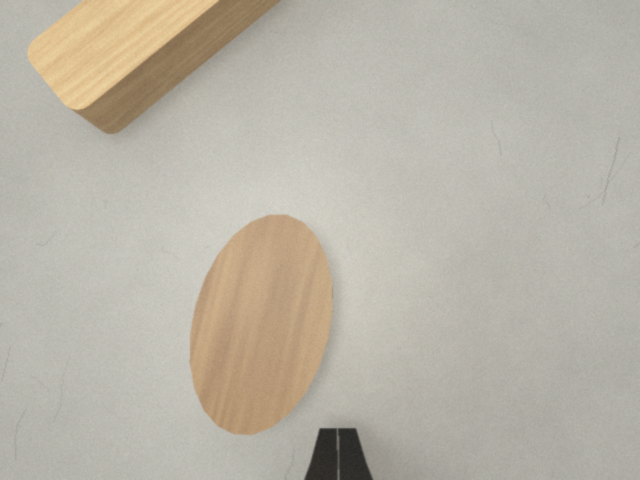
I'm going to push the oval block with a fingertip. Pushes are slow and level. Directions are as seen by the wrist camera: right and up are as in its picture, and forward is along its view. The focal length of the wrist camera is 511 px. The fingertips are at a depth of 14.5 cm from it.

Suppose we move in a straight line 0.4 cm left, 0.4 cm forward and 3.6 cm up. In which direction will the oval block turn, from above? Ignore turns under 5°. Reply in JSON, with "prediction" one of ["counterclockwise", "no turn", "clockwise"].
{"prediction": "counterclockwise"}

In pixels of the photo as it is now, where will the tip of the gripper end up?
[325, 324]

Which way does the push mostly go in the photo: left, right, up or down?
up

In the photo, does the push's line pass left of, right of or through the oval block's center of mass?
Right of it
